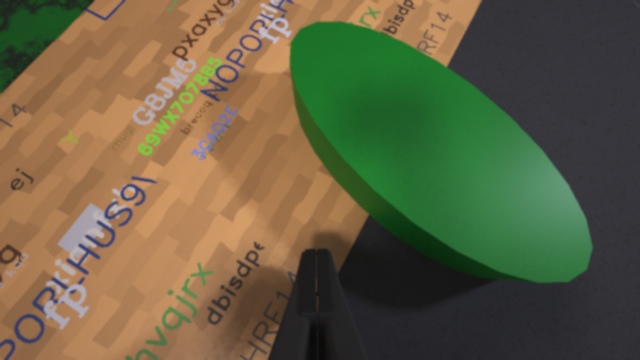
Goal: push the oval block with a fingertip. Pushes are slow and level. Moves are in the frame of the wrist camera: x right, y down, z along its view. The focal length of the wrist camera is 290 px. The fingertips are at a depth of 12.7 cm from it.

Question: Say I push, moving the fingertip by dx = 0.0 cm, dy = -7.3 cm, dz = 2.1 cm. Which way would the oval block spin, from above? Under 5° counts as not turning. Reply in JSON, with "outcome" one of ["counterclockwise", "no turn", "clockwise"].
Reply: {"outcome": "clockwise"}

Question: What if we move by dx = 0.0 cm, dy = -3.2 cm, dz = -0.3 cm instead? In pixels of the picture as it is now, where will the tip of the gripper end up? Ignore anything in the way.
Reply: [316, 199]

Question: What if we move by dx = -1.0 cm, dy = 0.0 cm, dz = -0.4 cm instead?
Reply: [292, 275]
